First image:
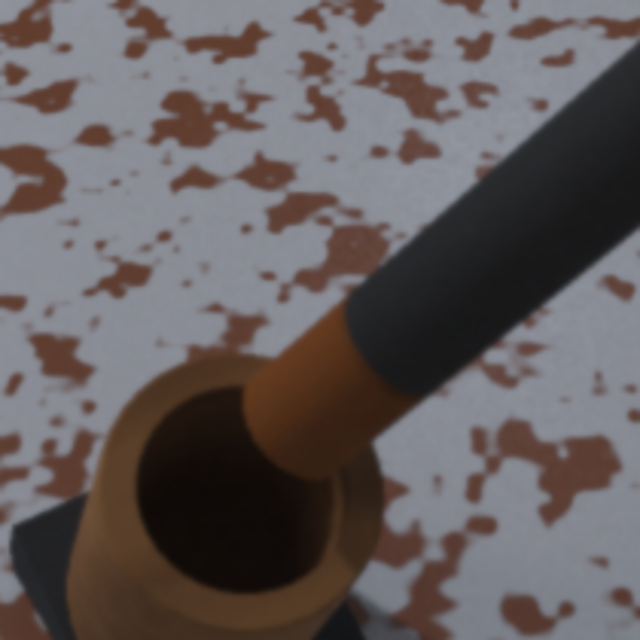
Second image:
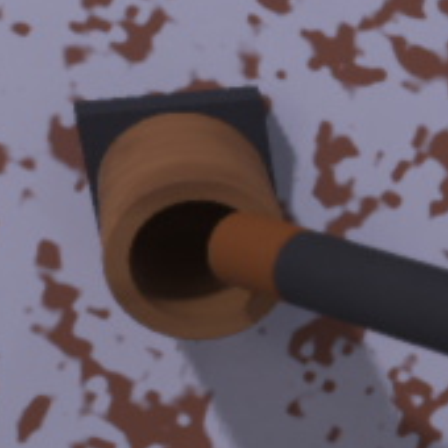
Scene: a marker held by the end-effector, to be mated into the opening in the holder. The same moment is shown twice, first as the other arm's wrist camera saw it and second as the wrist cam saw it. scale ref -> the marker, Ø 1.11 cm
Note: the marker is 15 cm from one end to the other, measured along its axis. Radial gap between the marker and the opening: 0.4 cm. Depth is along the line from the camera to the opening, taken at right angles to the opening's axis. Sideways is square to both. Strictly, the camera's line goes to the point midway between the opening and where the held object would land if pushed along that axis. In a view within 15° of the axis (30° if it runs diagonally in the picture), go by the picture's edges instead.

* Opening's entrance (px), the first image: (243, 487)
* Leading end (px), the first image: (286, 430)
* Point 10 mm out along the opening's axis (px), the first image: (262, 450)
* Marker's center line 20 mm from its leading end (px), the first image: (433, 307)
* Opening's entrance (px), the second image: (200, 261)
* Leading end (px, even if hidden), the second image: (236, 247)
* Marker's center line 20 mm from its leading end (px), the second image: (330, 276)
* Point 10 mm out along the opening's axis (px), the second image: (205, 286)
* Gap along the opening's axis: 2.6 mm
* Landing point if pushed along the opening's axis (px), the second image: (235, 241)
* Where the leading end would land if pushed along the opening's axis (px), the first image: (281, 440)
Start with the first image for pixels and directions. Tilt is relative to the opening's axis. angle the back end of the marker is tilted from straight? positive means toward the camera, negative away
-28°
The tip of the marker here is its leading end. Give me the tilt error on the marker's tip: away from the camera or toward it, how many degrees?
Toward the camera, 28°
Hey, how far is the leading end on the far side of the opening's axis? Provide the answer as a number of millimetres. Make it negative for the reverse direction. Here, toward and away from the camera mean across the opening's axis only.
5.6
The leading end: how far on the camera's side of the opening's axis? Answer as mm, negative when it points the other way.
-5.6
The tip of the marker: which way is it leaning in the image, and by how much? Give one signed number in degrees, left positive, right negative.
18°
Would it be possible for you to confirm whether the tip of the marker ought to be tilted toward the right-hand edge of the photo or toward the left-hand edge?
It ought to be tilted toward the right-hand edge.
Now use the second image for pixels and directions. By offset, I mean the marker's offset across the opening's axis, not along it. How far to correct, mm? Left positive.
5.3 mm
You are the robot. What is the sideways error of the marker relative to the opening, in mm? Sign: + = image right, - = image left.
+5.3 mm
